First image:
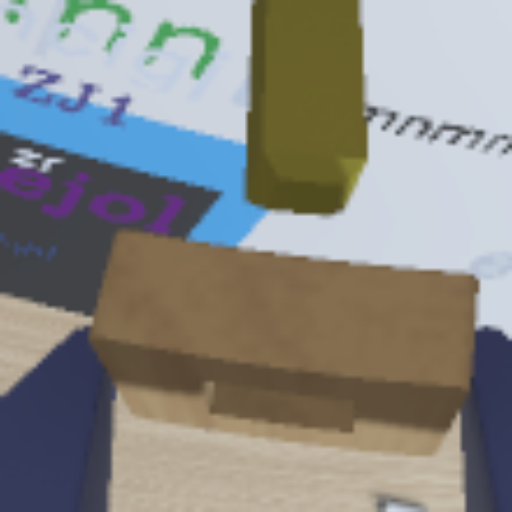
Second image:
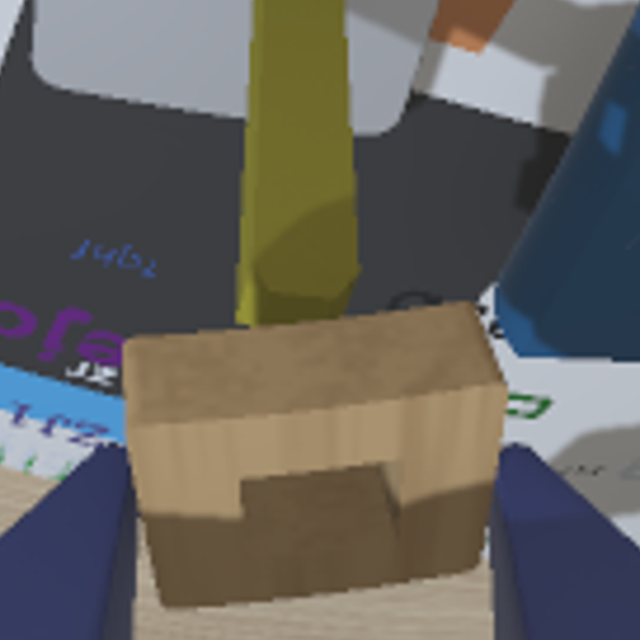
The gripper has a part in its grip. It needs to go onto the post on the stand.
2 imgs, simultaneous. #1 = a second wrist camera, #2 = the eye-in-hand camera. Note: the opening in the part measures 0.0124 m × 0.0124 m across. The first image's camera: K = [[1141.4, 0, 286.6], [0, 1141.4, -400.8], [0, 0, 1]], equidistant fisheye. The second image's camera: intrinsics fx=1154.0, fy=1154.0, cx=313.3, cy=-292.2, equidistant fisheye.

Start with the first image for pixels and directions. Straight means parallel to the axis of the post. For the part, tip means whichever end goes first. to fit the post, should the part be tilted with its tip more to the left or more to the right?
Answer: left

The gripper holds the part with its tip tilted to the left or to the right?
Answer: The tip is tilted to the right.

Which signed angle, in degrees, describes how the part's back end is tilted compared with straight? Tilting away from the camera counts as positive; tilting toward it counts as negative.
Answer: +7°

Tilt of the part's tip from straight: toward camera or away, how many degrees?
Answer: Toward, 7°

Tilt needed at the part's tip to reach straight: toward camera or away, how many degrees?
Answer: Away, 7°

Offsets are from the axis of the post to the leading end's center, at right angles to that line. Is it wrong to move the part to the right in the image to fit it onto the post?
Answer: No

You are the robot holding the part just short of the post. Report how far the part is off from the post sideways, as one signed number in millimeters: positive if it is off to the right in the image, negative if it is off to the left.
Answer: -0.7 mm
